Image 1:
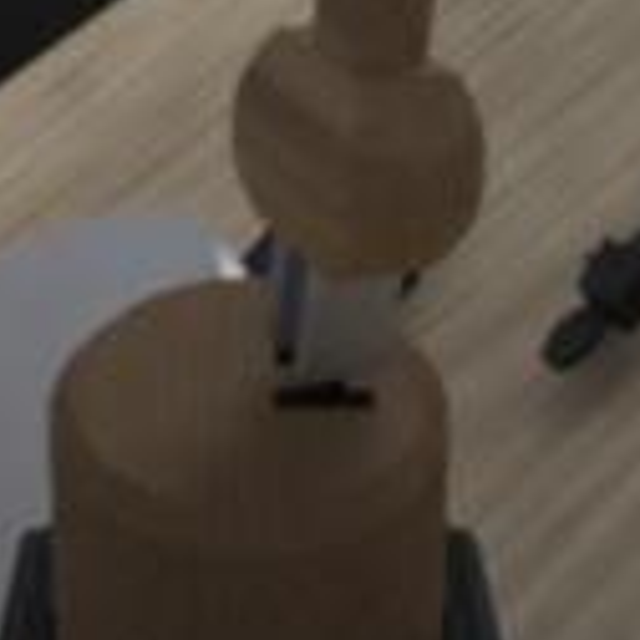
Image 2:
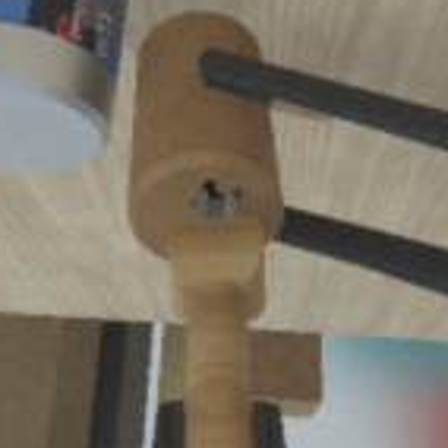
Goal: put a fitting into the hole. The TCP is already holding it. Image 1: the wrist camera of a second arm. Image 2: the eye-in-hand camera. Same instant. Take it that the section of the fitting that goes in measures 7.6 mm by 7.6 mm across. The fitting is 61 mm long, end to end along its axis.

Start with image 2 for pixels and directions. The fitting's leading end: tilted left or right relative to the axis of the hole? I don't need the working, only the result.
Right

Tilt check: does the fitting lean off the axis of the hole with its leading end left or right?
Right

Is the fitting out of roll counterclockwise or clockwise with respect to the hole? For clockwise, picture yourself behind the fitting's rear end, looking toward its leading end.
Counterclockwise

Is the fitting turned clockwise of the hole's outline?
No.

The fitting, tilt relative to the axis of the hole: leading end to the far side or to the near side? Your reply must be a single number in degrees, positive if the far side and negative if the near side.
9

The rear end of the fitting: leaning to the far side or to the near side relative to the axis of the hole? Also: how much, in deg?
Near side, 9 degrees

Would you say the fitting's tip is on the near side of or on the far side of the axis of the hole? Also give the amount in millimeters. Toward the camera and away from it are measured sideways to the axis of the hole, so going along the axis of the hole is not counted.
Near side, 0.1 mm
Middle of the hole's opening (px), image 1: (323, 376)
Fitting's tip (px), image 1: (323, 353)
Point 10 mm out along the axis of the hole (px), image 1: (324, 268)
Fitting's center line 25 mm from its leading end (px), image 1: (365, 62)
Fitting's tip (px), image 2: (216, 205)
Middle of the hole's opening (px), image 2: (216, 198)
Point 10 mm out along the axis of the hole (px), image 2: (218, 236)
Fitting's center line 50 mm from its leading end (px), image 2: (218, 417)
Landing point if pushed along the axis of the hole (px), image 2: (216, 198)
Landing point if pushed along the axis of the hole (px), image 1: (322, 375)
